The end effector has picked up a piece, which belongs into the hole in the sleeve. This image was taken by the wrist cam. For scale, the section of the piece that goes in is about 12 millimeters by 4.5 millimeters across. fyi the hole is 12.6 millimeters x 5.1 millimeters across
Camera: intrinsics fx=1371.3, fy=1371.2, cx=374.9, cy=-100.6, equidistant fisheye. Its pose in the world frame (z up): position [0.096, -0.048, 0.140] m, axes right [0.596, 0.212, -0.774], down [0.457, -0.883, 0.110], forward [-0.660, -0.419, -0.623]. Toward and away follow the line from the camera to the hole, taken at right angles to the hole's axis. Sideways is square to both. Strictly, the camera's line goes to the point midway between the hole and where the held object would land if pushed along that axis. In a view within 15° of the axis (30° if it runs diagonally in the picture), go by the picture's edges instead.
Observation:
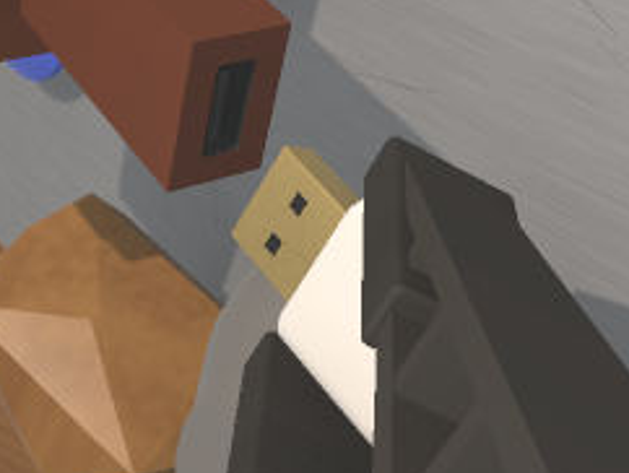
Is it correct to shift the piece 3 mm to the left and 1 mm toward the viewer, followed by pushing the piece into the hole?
Not yet. That move goes the wrong way. Turn the piece 21 degrees anticlockwise, as seen from its tail end. Move the piece 3 mm to the right and 1 mm toward the viewer. Then push it straight in.
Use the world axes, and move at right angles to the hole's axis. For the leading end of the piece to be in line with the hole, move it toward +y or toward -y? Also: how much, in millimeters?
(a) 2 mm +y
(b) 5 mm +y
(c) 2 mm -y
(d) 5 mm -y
a
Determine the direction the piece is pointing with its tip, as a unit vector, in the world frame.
[-1.00, 0.04, 0.00]
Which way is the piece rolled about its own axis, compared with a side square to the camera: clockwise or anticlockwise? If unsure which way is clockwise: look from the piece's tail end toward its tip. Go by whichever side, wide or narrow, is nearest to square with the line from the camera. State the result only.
anticlockwise
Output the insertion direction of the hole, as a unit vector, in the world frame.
[-1.00, 0.00, 0.00]
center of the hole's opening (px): (228, 109)
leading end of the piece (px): (270, 190)
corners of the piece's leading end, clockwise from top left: (283, 143), (313, 147), (258, 235), (228, 233)
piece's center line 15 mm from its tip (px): (353, 284)
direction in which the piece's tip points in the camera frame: [-0.59, -0.49, 0.64]
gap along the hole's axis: 11 mm
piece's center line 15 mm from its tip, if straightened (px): (354, 279)
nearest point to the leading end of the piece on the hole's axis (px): (286, 169)
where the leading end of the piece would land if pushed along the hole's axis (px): (214, 130)
